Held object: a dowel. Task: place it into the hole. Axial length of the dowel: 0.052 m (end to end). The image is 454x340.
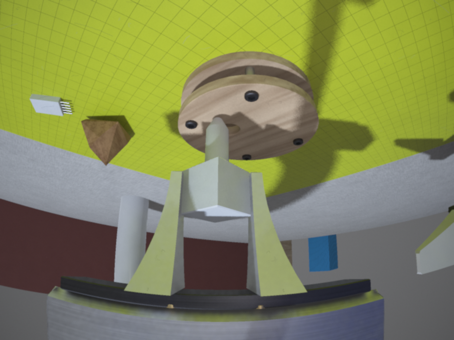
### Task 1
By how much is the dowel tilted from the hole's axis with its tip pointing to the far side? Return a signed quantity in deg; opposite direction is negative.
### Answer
2
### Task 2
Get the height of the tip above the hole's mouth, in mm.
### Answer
2.1
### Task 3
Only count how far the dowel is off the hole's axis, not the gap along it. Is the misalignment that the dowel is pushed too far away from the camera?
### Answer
No
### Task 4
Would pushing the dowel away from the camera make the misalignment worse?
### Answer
No
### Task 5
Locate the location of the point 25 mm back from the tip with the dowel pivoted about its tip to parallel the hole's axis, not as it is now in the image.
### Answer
[216, 162]
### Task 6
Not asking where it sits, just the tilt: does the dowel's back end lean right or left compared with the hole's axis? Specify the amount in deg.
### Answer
1 degree right
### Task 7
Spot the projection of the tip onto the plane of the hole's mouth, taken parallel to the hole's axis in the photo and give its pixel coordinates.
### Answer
[217, 116]
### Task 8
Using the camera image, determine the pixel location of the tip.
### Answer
[217, 120]
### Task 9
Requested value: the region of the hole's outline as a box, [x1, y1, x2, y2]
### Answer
[218, 124, 239, 135]
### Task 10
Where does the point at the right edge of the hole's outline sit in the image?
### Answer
[239, 130]
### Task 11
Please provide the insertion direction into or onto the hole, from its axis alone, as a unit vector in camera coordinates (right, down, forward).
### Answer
[0.01, -0.93, 0.37]
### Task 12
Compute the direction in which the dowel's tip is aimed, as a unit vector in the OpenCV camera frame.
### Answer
[0.00, -0.91, 0.41]
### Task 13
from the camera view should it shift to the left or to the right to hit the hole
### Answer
to the right
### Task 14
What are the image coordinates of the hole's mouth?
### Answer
[229, 129]
